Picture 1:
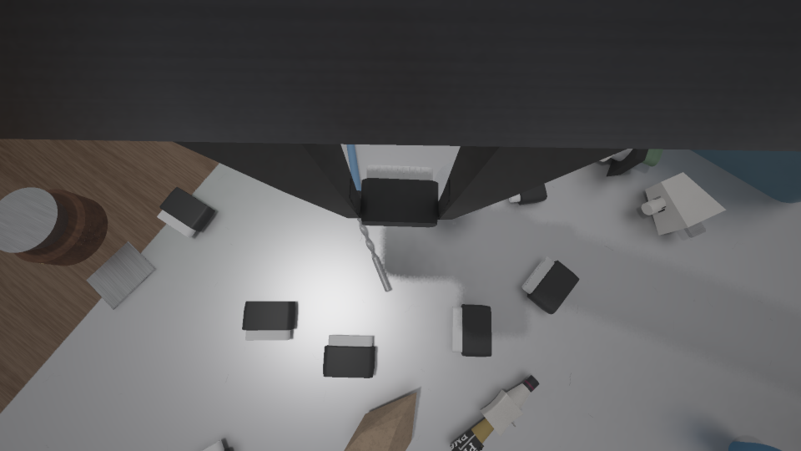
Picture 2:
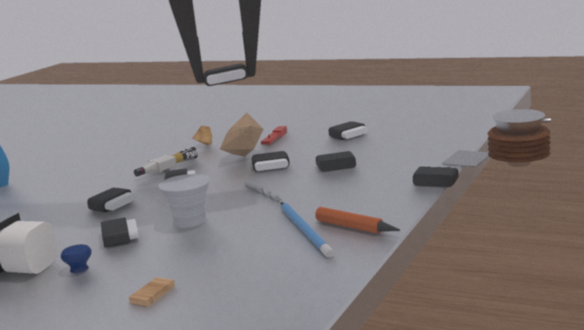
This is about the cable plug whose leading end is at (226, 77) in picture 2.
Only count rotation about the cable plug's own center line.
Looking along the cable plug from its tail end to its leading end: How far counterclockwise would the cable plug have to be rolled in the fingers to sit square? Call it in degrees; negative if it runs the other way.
5
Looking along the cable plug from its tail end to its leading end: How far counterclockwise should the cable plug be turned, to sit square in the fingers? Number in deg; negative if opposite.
5
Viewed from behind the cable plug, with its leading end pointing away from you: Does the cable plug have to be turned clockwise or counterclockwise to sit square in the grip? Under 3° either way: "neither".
counterclockwise
